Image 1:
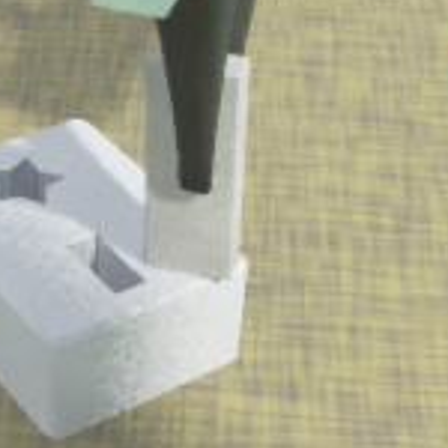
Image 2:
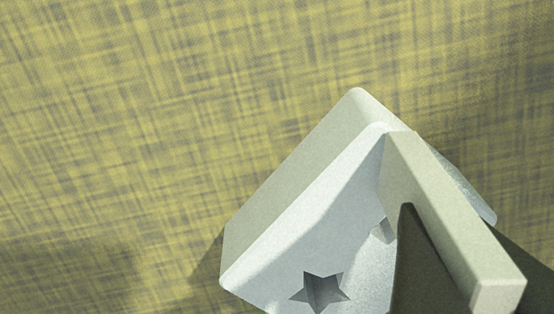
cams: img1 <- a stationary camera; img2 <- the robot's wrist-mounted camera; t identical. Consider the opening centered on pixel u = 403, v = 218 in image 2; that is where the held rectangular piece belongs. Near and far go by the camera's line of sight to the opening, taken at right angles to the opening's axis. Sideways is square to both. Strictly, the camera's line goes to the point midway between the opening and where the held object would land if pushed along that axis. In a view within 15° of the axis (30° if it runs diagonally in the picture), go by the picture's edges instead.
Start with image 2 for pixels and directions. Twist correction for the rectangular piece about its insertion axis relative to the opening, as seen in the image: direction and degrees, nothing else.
clockwise 38°

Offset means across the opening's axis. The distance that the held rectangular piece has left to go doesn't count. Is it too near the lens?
Yes

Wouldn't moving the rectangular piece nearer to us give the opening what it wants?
No

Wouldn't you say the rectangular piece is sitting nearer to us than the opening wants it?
Yes

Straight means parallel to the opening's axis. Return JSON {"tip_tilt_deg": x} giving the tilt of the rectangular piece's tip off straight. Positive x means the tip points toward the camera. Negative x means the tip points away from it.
{"tip_tilt_deg": 2}

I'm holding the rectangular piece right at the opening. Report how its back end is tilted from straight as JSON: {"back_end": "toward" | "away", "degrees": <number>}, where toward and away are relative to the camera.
{"back_end": "away", "degrees": 2}
